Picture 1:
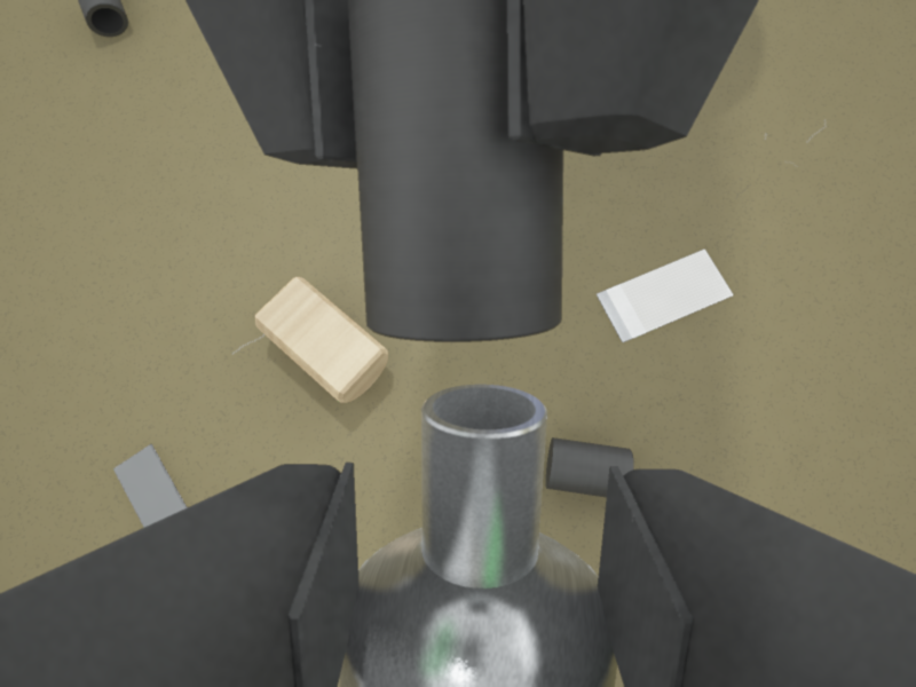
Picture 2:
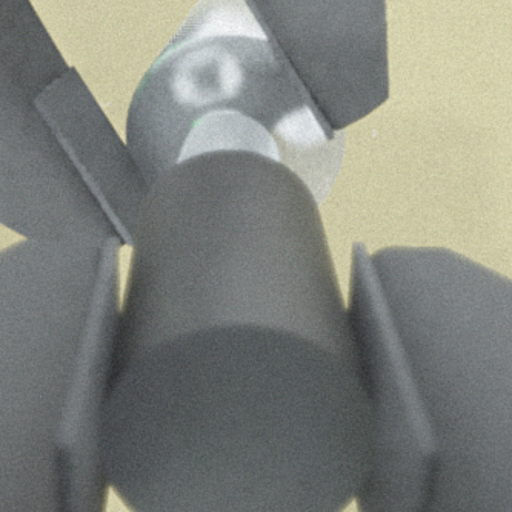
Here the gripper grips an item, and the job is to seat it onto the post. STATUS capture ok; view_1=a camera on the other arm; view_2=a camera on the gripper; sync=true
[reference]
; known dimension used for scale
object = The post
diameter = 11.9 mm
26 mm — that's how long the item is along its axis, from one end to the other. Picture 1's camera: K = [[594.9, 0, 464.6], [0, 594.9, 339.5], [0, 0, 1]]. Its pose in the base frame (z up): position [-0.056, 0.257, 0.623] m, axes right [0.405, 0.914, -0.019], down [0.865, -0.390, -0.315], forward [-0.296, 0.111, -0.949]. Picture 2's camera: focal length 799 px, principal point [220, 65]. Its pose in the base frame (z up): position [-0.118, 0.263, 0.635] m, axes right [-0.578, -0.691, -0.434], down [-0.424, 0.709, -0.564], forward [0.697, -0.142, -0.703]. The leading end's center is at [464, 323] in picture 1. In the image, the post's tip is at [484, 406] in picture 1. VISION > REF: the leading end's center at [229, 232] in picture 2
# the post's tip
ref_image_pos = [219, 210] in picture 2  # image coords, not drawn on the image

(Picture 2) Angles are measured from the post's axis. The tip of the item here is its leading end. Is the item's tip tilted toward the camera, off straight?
Yes.

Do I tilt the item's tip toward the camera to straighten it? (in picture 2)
No.

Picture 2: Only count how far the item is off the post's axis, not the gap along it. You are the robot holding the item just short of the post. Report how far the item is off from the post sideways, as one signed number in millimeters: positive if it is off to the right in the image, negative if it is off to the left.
+1.3 mm

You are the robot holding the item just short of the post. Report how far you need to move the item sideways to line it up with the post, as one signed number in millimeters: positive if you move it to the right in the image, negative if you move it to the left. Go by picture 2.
-1.3 mm

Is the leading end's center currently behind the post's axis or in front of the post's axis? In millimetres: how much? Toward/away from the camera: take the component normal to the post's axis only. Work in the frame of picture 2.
In front, 1.6 mm

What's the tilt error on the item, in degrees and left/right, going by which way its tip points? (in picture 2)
6° left

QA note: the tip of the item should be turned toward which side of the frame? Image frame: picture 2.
Right
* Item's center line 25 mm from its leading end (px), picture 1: [457, 19]
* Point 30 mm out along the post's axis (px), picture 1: [495, 58]
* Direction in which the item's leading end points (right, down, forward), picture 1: [0.02, 0.98, 0.20]
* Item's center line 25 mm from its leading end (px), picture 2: [237, 426]
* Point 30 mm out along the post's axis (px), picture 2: [184, 387]
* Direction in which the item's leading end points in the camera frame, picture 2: [-0.01, -0.30, 0.96]
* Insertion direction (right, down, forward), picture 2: [0.08, -0.23, 0.97]
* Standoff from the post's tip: 8.3 mm
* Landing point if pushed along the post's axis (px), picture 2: [234, 198]
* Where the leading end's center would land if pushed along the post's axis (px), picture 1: [462, 408]

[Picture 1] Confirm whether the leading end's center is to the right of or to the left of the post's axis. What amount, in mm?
Left, 2.0 mm

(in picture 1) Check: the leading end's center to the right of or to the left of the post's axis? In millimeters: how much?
Left, 2.0 mm

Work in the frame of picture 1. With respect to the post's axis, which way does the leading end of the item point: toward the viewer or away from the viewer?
Toward
